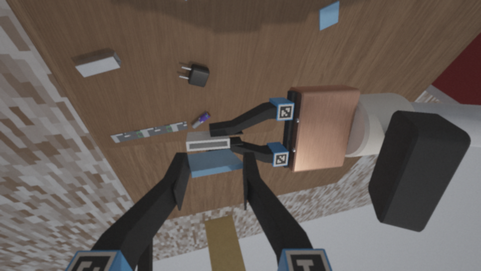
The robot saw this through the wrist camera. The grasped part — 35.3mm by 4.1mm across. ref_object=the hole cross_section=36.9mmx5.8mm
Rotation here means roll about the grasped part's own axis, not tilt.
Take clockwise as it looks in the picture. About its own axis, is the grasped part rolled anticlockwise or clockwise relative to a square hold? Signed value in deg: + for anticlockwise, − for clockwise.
3

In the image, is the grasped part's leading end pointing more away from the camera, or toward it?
Away
